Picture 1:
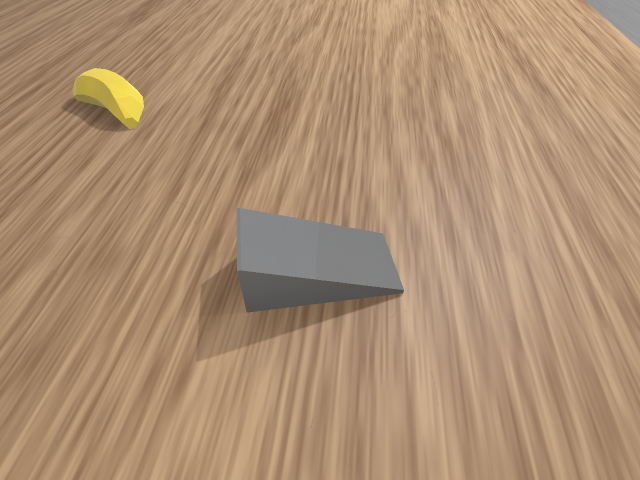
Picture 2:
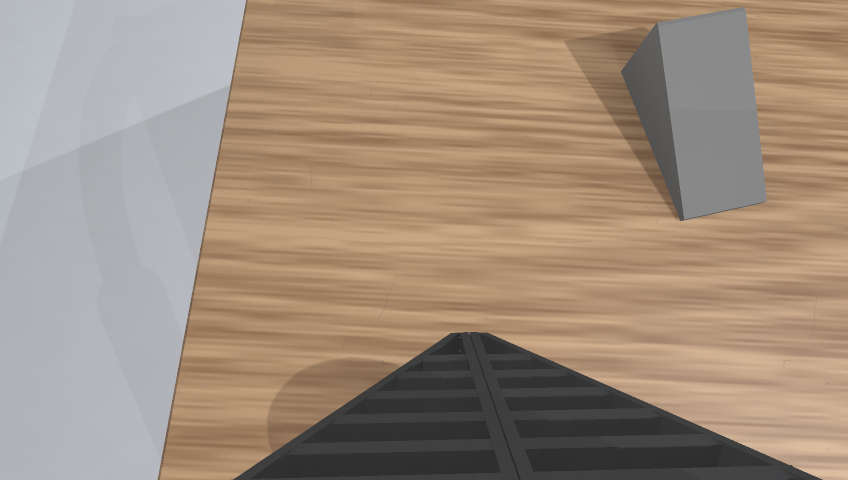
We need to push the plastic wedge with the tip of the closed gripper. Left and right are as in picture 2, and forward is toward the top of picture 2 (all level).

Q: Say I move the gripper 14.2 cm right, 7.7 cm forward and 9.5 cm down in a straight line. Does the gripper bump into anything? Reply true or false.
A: false
